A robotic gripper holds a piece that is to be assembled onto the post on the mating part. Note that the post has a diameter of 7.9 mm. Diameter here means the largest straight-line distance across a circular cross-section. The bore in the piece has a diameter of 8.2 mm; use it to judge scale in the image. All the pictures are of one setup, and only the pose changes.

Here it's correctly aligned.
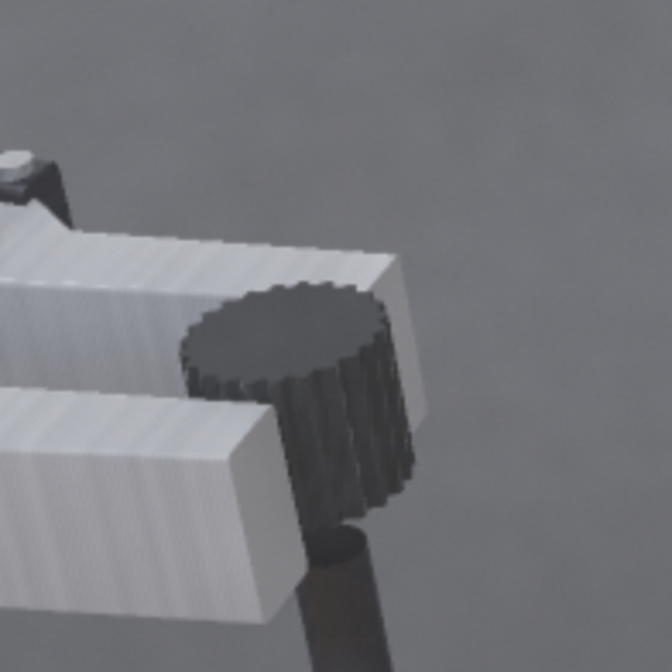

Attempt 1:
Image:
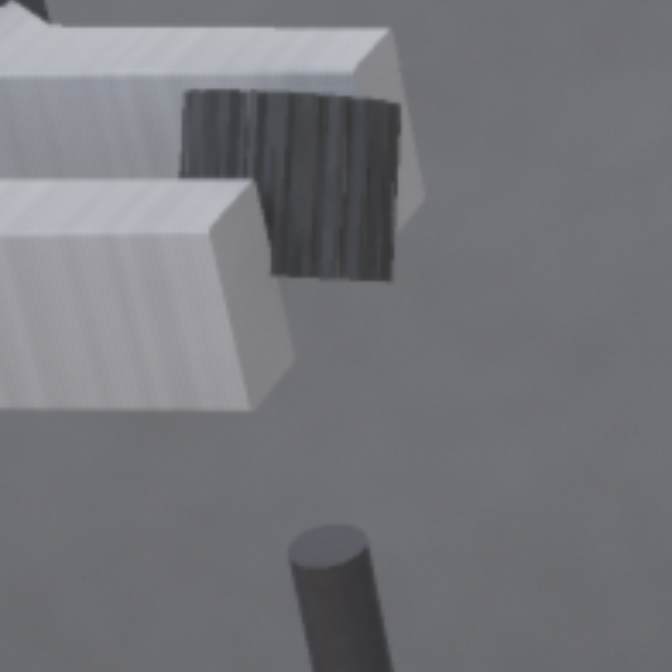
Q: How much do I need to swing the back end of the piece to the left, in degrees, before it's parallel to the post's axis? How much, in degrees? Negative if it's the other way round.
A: +15

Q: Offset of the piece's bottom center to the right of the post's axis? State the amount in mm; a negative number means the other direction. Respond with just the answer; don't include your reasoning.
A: +1.0

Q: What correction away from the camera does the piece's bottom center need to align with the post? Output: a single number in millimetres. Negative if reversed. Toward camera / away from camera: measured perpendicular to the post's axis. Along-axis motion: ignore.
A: +4.5
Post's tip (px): [327, 545]
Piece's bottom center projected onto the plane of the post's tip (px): [342, 566]

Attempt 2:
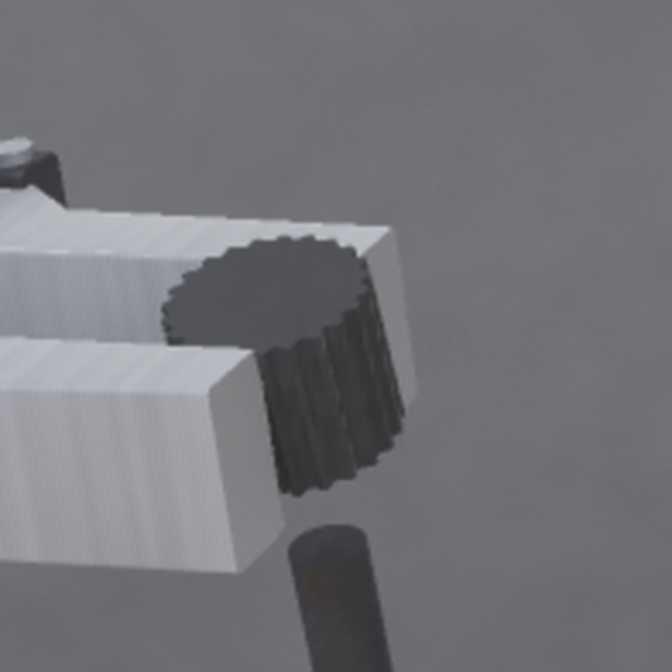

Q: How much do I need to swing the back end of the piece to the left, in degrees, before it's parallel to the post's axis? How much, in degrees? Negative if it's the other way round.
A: -3

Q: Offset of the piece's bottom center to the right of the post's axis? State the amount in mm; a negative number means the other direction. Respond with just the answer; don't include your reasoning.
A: -0.1

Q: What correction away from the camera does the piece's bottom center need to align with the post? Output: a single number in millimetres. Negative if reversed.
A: -0.1
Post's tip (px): [327, 545]
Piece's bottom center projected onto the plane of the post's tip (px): [325, 545]

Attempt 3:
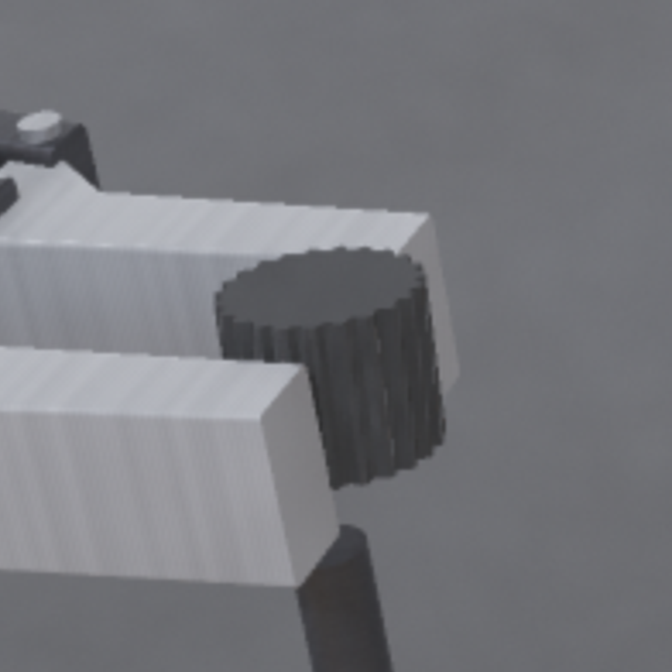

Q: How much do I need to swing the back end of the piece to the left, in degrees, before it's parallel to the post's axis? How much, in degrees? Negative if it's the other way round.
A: +3

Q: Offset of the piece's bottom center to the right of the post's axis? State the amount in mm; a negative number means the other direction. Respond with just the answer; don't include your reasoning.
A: +3.3

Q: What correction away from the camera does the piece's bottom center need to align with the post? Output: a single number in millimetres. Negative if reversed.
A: +2.0
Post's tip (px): [327, 545]
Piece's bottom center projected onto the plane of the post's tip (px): [363, 549]

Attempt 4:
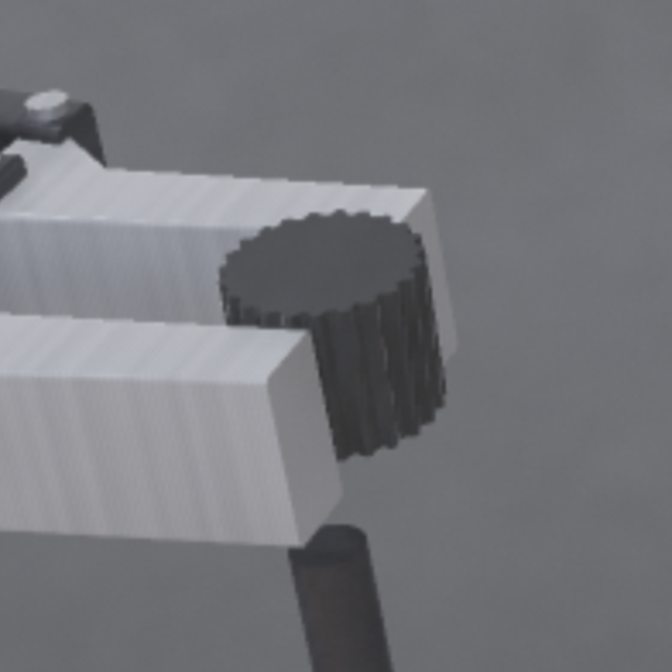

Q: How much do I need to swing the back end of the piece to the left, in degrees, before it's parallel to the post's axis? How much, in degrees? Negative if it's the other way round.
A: +1

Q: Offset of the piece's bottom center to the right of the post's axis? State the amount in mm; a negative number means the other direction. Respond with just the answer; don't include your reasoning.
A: +4.4

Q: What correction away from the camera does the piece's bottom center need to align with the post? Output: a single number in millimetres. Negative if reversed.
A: -7.6
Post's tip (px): [327, 545]
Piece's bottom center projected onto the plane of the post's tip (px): [364, 498]

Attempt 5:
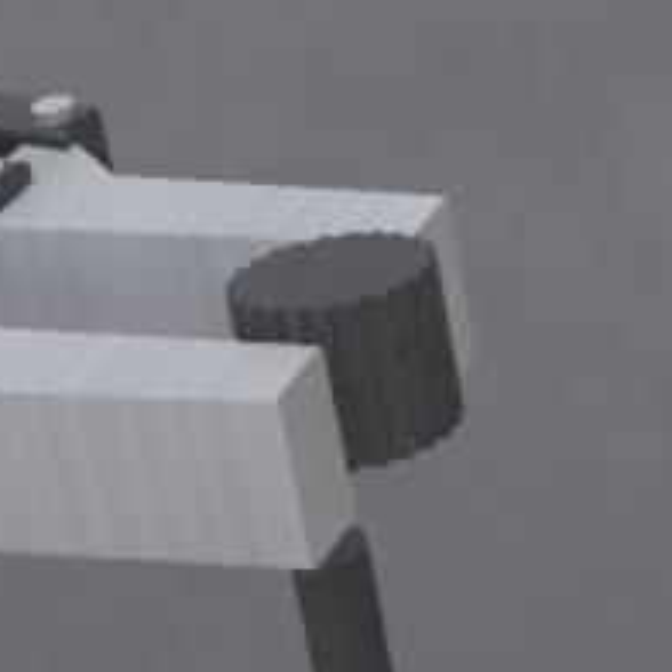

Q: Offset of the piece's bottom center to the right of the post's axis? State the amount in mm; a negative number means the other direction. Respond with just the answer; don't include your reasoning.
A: +5.3

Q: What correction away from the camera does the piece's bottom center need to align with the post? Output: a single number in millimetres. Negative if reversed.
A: +2.8
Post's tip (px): [327, 545]
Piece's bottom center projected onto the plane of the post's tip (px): [384, 549]
